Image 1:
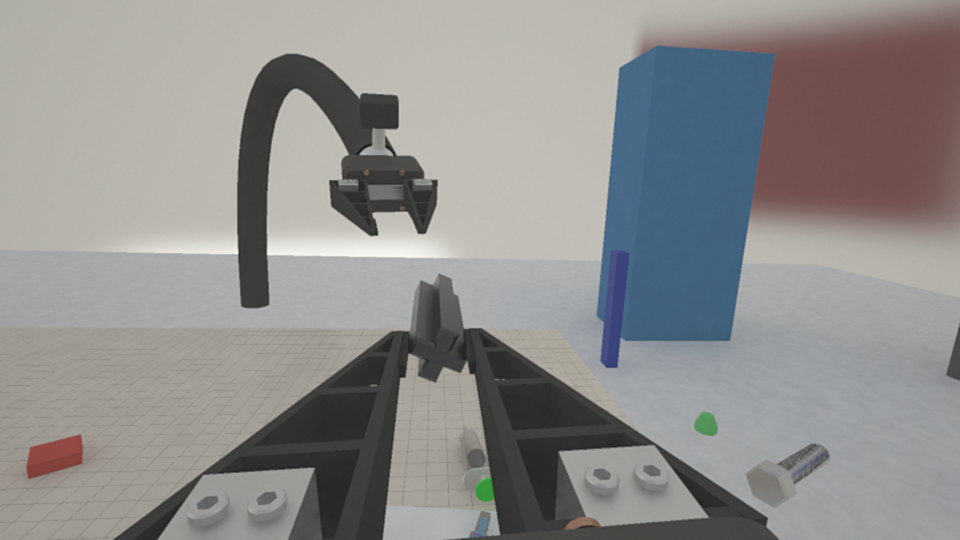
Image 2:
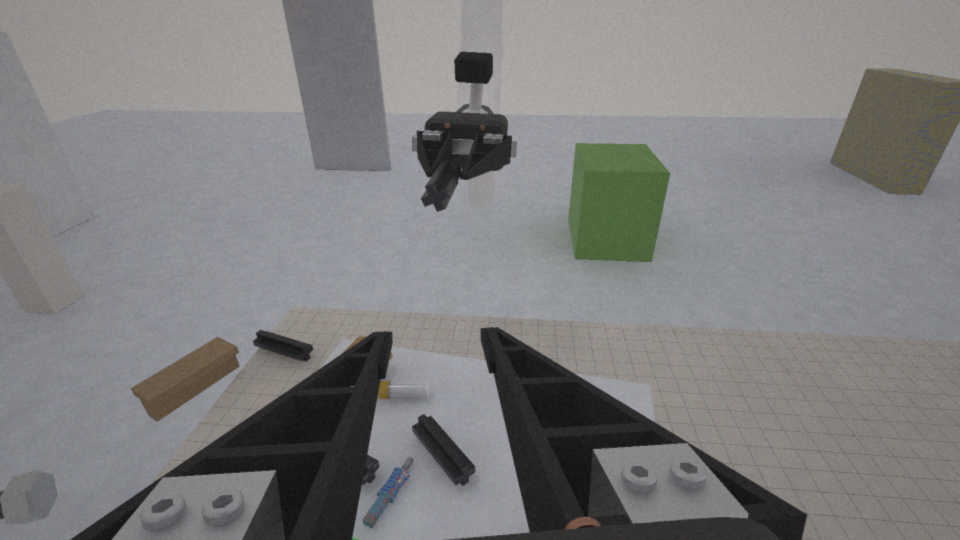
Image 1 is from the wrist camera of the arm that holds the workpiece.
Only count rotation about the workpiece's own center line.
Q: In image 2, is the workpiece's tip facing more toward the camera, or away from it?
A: Toward
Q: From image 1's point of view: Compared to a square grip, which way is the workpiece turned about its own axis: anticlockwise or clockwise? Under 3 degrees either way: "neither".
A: Clockwise
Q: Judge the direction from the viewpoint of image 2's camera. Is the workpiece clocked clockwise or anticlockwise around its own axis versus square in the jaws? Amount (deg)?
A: 25 degrees anticlockwise
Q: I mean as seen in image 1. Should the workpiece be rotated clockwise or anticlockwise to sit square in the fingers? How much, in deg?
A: 25 degrees anticlockwise
